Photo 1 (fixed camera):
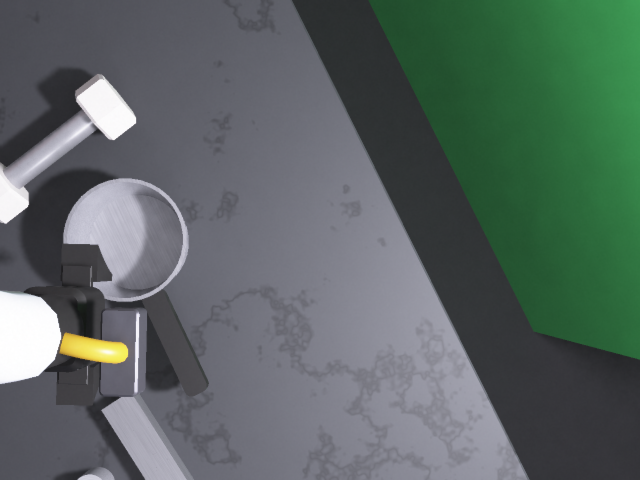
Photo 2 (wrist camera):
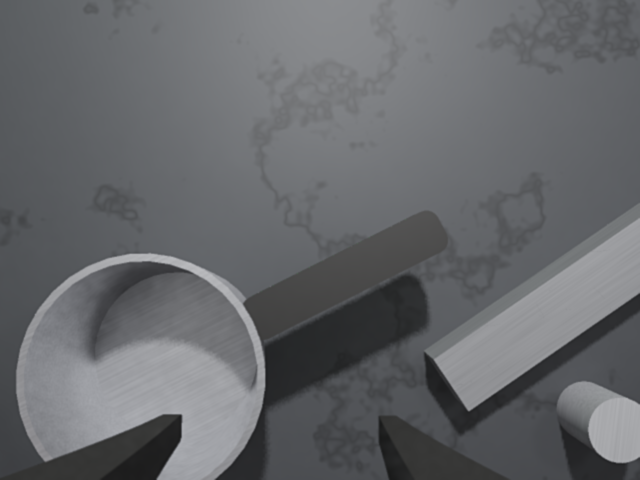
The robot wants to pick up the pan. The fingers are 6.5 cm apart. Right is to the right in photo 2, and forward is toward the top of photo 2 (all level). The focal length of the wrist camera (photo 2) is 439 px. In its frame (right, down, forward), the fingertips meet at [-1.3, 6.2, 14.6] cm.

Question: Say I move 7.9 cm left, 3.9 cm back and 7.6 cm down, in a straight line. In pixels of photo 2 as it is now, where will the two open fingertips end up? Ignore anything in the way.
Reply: [70, 447] and [200, 448]

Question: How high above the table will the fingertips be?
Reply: 4.1 cm

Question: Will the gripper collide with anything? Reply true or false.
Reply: true

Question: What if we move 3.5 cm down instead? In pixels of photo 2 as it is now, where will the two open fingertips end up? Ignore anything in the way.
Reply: [208, 393] and [366, 394]

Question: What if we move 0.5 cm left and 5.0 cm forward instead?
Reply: [170, 273] and [363, 275]

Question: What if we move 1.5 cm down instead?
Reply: [194, 411] and [372, 412]
